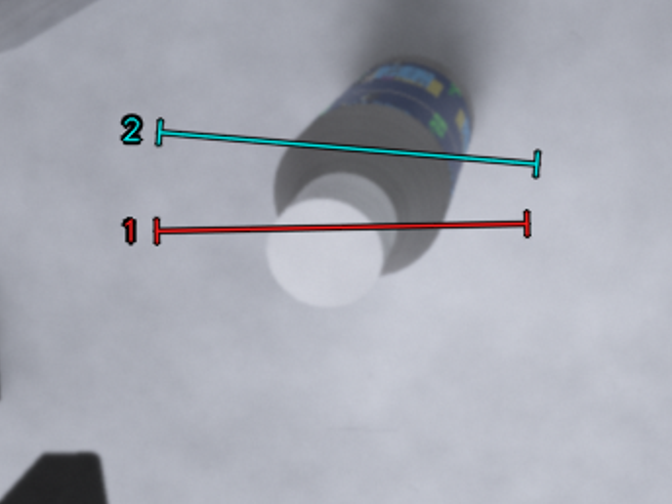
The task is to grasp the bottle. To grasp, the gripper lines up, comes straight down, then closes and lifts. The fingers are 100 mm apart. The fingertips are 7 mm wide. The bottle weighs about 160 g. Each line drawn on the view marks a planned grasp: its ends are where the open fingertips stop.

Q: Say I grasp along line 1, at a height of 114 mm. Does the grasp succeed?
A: Yes
